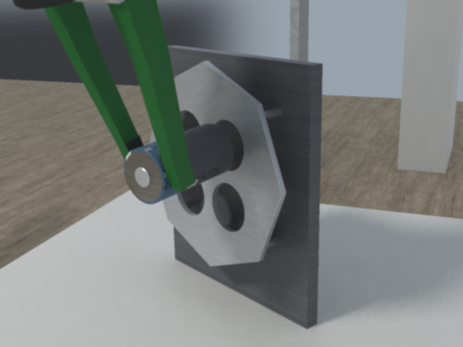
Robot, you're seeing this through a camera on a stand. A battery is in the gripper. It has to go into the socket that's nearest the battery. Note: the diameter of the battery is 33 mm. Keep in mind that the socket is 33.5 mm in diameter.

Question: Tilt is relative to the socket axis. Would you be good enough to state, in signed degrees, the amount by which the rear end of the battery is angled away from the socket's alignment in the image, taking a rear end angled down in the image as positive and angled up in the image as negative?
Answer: +6°
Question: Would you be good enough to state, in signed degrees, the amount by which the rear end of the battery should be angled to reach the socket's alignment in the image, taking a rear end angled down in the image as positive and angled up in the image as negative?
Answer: -6°
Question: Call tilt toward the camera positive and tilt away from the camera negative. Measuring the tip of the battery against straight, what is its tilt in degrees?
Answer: -9°
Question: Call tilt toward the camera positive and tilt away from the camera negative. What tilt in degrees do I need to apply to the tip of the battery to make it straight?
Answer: +9°
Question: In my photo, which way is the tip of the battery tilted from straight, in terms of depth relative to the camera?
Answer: Away from the camera
